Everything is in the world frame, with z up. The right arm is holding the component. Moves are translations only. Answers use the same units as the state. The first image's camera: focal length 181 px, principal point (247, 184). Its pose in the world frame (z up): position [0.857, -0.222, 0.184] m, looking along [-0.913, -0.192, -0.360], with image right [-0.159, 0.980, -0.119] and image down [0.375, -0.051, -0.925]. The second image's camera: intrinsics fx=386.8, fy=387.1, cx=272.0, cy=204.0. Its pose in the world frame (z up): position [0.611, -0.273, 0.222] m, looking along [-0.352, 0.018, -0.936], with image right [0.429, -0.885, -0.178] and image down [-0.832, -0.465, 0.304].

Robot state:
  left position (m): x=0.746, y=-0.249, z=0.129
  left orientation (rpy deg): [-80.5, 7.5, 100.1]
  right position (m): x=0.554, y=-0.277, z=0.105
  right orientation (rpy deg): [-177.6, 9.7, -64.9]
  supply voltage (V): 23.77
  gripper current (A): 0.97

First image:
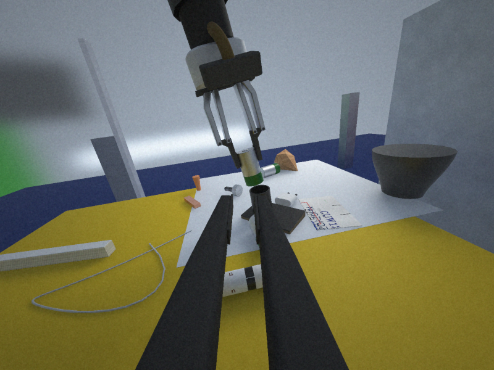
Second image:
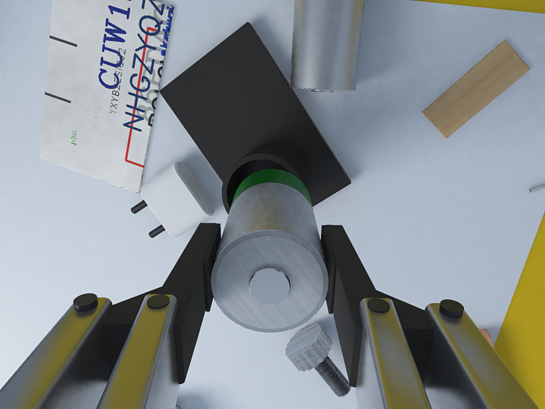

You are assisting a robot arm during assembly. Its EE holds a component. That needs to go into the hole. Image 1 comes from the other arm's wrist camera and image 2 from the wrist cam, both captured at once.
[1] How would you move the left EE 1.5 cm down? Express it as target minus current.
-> x=0.000, y=0.000, z=-0.015
